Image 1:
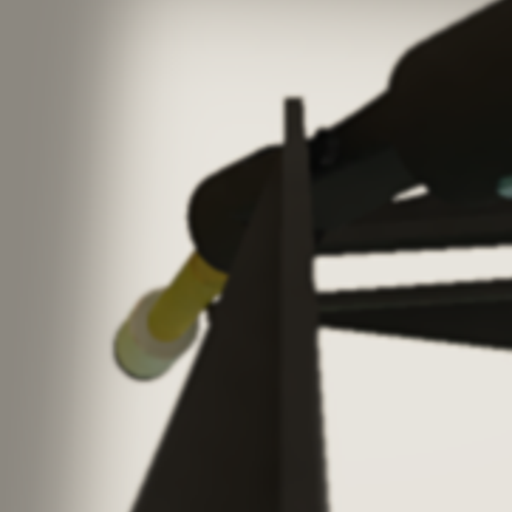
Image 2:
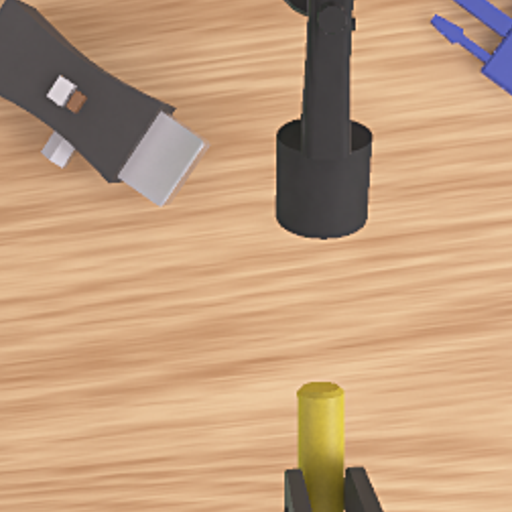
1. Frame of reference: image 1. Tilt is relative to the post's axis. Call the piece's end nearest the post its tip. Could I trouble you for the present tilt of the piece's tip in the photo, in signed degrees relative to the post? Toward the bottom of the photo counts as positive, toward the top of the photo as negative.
+2°

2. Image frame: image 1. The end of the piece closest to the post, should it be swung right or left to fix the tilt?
It should be swung right.

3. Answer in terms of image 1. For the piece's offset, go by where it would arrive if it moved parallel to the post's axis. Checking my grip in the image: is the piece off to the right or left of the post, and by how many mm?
Left, 2 mm

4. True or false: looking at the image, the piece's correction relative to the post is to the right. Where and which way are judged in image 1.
True
